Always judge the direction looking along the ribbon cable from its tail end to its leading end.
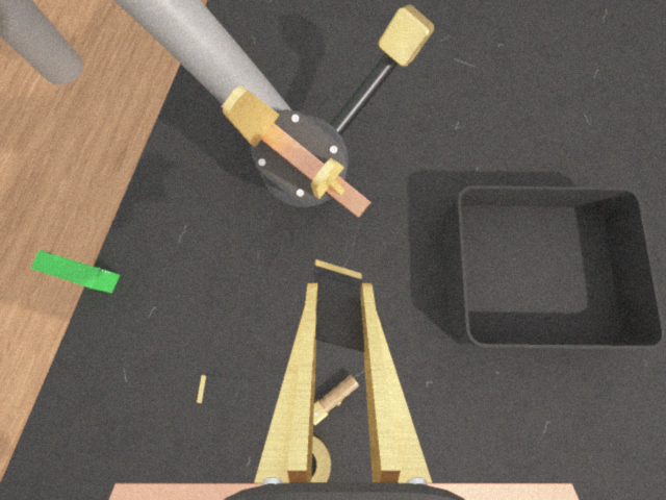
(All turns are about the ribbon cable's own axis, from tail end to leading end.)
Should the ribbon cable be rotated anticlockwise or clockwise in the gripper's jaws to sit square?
anticlockwise
